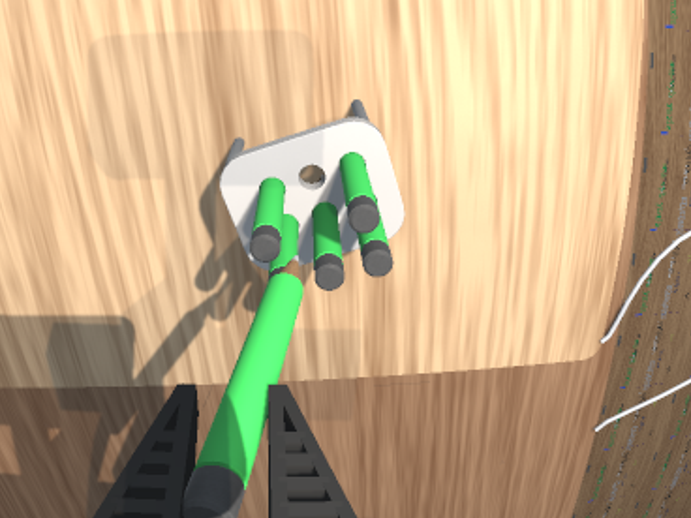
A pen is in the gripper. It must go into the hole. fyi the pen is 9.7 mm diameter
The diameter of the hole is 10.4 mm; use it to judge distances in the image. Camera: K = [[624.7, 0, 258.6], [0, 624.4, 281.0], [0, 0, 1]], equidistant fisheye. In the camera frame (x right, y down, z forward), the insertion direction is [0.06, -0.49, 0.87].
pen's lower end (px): [296, 256]
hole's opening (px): [312, 177]
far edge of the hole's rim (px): [312, 190]
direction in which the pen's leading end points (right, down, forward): [0.20, -0.49, 0.85]
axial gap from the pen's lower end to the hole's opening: 66.1 mm
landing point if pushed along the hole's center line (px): [298, 177]
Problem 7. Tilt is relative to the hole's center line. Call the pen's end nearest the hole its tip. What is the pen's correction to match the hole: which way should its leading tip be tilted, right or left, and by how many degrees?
Left, 8 degrees
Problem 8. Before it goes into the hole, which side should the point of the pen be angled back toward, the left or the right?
It should be angled back toward the left.
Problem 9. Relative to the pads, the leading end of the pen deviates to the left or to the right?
right
